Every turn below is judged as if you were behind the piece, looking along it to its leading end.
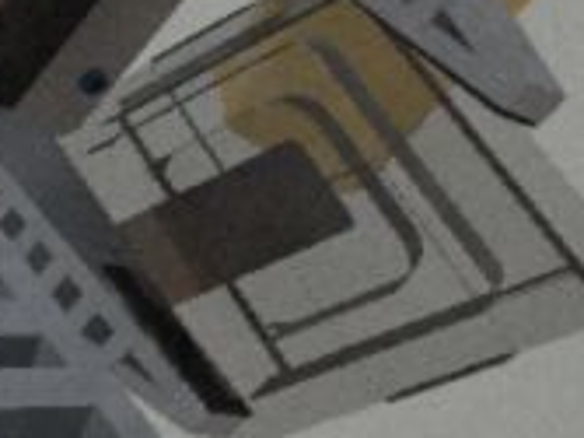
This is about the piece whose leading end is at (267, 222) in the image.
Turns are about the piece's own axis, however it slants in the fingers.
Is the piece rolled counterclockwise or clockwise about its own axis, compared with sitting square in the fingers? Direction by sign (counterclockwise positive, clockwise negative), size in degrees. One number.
19
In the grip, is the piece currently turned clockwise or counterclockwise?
Counterclockwise
